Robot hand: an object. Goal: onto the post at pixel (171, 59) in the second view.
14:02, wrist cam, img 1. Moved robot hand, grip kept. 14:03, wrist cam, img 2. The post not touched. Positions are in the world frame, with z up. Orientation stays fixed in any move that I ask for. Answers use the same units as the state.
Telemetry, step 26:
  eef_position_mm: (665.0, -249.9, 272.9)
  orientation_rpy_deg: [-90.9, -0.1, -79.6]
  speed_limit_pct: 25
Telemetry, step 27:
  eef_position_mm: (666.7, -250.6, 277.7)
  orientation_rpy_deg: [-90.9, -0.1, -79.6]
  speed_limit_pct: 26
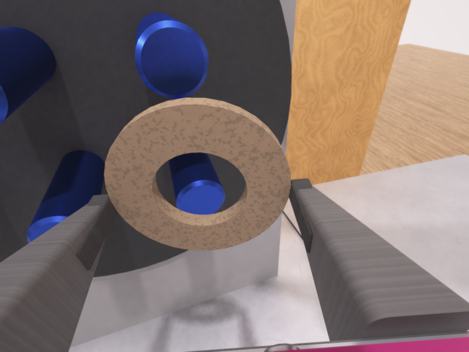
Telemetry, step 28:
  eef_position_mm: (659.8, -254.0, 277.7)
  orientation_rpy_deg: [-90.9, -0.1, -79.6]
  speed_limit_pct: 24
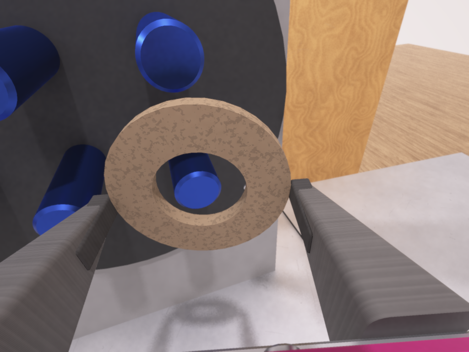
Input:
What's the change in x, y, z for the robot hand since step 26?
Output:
(-5.2, -4.1, 4.8)

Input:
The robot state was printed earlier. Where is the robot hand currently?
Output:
(659.8, -254.0, 277.7)

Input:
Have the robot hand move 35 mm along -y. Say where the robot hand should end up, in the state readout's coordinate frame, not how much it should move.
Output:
(659.8, -289.0, 277.7)
